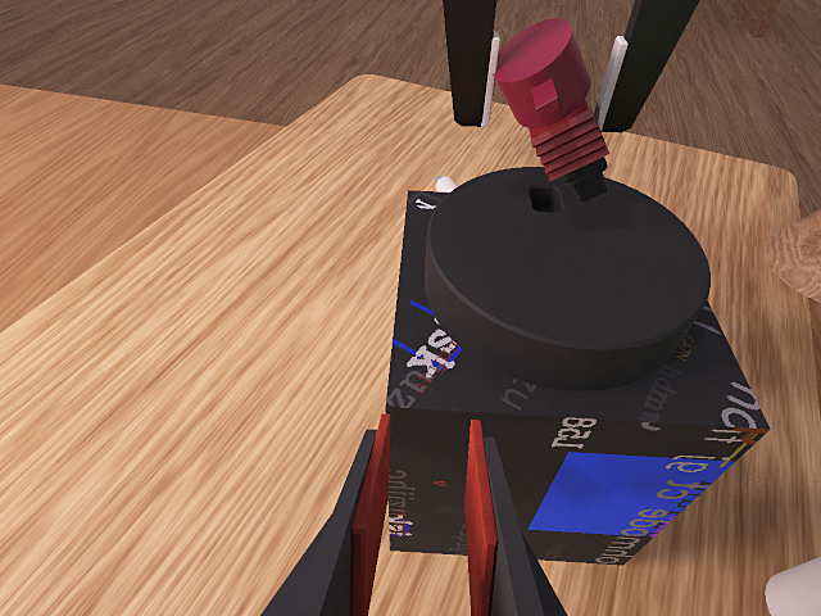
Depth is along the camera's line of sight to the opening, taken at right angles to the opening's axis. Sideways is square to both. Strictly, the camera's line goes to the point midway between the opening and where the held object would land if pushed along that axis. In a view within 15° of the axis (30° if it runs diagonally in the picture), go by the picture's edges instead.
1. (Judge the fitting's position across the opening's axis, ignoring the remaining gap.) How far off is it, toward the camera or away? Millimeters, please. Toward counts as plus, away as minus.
+7.9 mm
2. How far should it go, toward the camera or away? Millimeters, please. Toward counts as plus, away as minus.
-7.9 mm
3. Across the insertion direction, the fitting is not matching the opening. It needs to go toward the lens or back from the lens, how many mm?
Back from the lens, 7.9 mm.
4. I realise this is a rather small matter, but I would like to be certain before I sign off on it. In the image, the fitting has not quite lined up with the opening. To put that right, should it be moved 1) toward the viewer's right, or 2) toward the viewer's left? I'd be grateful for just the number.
2
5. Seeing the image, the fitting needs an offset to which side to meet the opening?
The left
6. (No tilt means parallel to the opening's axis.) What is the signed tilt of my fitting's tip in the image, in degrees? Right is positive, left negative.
32°
